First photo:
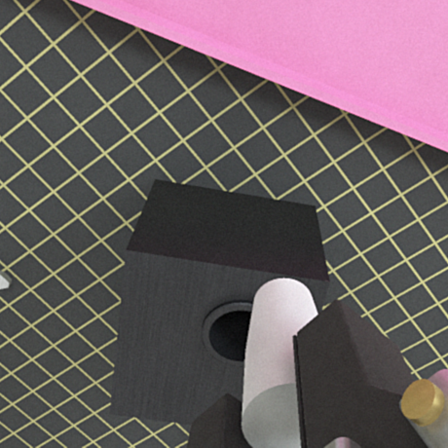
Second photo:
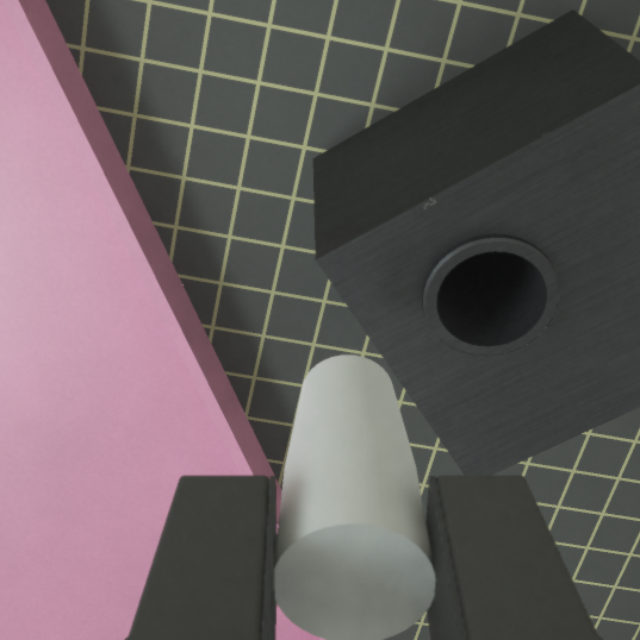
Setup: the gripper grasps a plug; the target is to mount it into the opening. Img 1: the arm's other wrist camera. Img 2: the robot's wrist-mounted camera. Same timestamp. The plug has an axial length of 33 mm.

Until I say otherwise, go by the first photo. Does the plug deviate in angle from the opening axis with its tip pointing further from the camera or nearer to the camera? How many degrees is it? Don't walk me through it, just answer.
Further, 1°
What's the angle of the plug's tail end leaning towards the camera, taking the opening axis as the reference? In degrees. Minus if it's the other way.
1
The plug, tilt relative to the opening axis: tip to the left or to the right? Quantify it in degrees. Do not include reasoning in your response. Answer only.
Left, 1°
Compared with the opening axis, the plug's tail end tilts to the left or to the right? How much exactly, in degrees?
Right, 1°
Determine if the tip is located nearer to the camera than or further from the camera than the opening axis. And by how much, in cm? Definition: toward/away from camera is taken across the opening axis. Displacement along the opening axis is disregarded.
Nearer, 2.08 cm
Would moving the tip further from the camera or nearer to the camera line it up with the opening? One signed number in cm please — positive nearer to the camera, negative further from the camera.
-2.08
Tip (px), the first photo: (283, 303)
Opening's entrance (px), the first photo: (241, 336)
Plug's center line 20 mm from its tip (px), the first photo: (288, 366)
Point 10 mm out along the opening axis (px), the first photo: (239, 364)
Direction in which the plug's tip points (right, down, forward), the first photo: [-0.02, -0.40, 0.92]
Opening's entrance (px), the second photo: (491, 300)
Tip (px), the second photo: (347, 393)
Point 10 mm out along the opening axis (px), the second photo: (505, 336)
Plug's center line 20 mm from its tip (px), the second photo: (350, 495)
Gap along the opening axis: 1.41 cm
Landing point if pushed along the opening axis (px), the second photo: (343, 337)
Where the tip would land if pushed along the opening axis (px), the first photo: (281, 267)
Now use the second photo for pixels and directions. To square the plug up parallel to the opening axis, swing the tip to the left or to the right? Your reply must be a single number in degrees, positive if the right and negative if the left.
-1
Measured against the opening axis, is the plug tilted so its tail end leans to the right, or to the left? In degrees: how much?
Left, 1°
